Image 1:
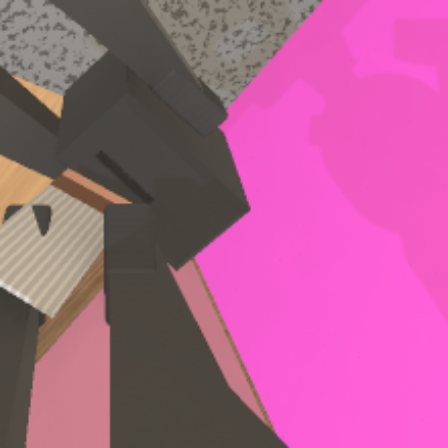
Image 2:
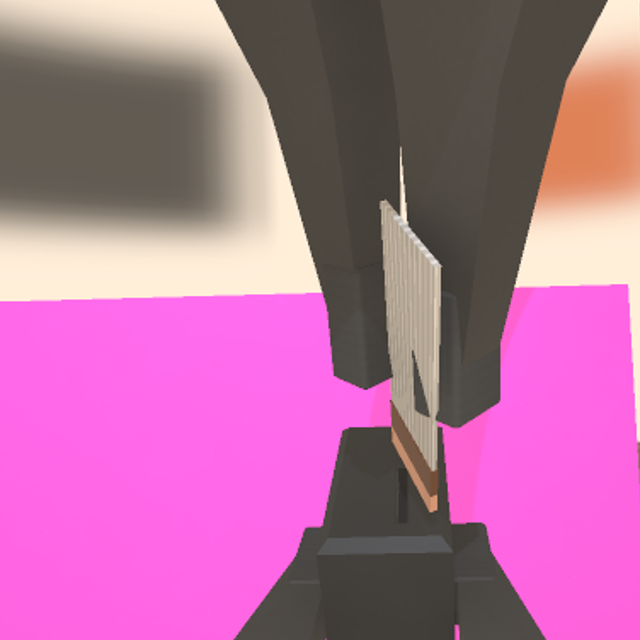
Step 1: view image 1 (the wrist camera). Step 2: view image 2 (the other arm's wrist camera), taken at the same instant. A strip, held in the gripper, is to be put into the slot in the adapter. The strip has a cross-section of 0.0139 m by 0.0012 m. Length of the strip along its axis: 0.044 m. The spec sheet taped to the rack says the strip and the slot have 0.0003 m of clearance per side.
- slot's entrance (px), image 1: (124, 178)
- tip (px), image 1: (100, 189)
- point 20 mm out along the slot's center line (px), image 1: (127, 240)
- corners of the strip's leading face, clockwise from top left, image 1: (68, 168), (135, 204), (132, 210), (66, 173)
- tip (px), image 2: (413, 473)
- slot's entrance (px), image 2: (402, 492)
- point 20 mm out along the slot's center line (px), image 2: (395, 383)
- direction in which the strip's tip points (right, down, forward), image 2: [0.03, 0.75, 0.66]
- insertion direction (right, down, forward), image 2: [0.05, 0.93, 0.36]
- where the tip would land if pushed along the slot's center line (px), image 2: (415, 510)
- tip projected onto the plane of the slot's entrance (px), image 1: (100, 170)
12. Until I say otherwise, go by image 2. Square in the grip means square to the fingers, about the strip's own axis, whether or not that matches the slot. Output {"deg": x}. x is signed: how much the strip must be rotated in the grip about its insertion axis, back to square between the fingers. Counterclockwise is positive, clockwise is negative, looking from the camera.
{"deg": 25}
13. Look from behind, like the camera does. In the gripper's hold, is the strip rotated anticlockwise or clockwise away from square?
It's rotated clockwise by 25 degrees.
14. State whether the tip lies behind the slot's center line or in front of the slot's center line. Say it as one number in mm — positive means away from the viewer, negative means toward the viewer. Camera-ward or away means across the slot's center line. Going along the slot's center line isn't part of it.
-4.6
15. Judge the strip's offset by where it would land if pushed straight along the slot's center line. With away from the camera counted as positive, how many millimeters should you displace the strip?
4.6 mm
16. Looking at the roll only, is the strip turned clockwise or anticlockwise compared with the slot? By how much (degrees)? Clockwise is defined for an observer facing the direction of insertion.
anticlockwise, 24°
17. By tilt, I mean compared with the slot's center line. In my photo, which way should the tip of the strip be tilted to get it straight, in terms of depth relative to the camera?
Toward the camera
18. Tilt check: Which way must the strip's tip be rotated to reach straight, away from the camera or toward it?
The tip must be rotated 20° toward the camera.
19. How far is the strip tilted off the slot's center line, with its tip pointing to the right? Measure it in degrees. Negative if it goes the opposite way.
-1
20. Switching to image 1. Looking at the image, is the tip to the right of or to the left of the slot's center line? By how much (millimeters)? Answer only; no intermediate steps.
left, 4.7 mm
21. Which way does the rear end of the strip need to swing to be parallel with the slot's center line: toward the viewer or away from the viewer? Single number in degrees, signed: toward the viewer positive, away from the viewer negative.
-14
